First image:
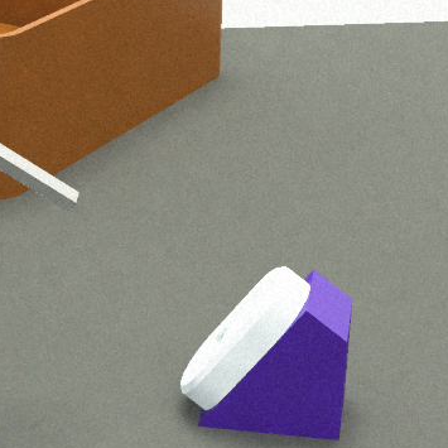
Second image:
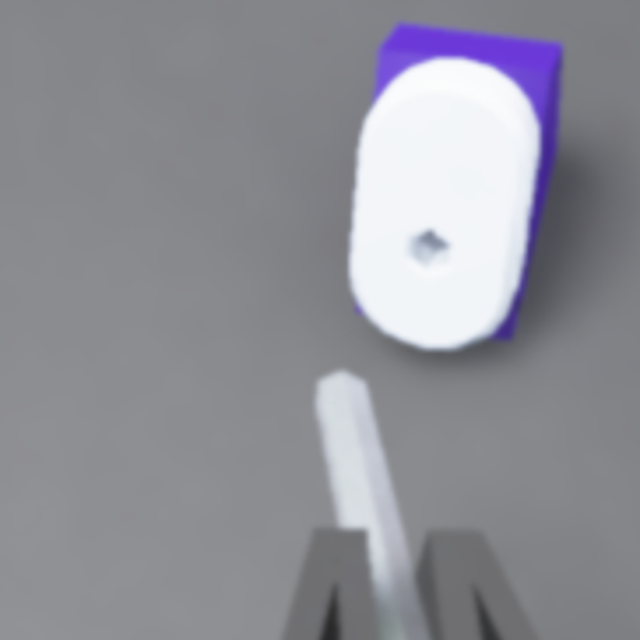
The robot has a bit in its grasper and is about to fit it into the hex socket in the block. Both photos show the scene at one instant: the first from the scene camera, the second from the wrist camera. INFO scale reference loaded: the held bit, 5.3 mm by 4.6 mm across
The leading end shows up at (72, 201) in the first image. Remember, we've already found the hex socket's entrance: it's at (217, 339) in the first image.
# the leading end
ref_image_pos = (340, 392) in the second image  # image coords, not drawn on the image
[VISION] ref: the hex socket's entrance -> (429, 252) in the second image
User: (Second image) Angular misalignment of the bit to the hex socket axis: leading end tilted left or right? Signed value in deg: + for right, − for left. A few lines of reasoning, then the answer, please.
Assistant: Leading end at (340, 392)
30 mm back along its center line: (379, 569)
If it were straight, that would be at (248, 570)
The difference has a component of 116.4 px right
At about 12.26 px/mm, that's 116.4 / 12.26 = 9.5 mm
Its rear end leans asin(9.5 / 30) = 18° that way, so its leading end points left
=> -18

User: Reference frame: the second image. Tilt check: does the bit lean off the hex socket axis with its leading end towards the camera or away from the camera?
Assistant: Away

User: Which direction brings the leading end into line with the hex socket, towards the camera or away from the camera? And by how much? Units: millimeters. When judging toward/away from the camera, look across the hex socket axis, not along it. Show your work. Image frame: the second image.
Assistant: The second image: leading end at (340, 392), hex socket at (429, 252)
The first image: leading end at (72, 201), hex socket at (217, 339)
Let g be the gap along the axis, d the offset away from the second image's camera, and s the offset to the right in the second image
s ≈ -1.8 mm
In the second image it looks 16.3 mm out along the axis: 0.47 g + 0.88 d + 0.01 s = 16.3
In the first image it looks 42.5 mm out along the axis: 0.98 g + 0.13 d - 0.14 s = 42.5
Solving: g = 43.8 mm, d = -4.8 mm
=> 4.8 mm away
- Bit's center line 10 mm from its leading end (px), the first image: (35, 178)
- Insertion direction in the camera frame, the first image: [0.78, 0.60, 0.17]
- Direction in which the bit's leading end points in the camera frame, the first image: [0.75, 0.45, 0.49]
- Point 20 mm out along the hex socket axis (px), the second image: (392, 326)
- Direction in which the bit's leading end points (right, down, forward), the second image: [0.01, -0.43, 0.90]
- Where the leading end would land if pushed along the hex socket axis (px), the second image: (431, 217)
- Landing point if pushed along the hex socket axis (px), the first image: (231, 323)

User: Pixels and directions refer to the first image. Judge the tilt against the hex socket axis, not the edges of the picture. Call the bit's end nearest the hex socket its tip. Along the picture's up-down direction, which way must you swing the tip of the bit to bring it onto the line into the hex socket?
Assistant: Downward
